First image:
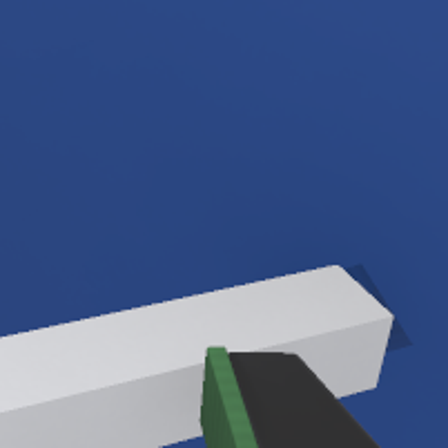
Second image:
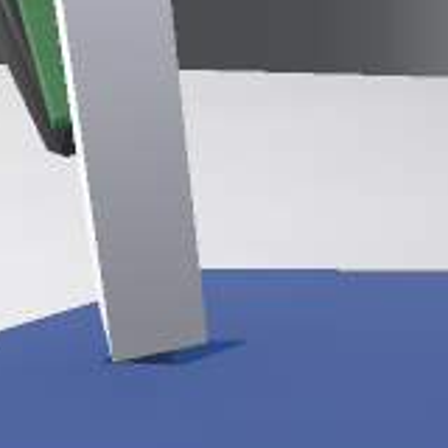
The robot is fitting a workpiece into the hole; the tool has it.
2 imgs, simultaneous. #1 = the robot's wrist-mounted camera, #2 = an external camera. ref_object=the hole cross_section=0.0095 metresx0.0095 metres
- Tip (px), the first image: (358, 324)
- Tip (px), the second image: (152, 321)
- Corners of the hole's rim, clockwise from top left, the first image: (284, 288), (361, 263), (413, 345), (334, 366)

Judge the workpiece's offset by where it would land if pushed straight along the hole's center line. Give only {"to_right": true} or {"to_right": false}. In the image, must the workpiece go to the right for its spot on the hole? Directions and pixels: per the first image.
{"to_right": false}

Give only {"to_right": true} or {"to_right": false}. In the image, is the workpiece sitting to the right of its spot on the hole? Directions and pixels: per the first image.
{"to_right": true}
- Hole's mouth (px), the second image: (176, 351)

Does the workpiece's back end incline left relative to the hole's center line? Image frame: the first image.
Yes
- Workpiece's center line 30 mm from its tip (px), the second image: (118, 59)
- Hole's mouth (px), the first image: (347, 316)
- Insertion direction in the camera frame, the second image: [0.11, 0.99, 0.07]

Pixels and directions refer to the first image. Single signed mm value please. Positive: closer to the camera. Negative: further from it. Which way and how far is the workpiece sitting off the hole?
1.9
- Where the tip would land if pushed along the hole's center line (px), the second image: (155, 350)
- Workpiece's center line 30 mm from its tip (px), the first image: (93, 389)
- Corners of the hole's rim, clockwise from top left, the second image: (99, 361), (170, 338), (251, 341), (182, 365)
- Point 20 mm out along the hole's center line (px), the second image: (149, 126)
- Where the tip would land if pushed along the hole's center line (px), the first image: (366, 309)
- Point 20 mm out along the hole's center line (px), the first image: (280, 442)

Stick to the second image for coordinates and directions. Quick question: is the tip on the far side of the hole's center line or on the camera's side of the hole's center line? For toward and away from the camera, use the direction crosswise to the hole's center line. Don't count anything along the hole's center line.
Far side

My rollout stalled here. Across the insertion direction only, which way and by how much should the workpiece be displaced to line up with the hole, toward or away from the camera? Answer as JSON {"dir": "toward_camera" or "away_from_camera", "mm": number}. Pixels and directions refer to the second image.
{"dir": "toward_camera", "mm": 1.5}
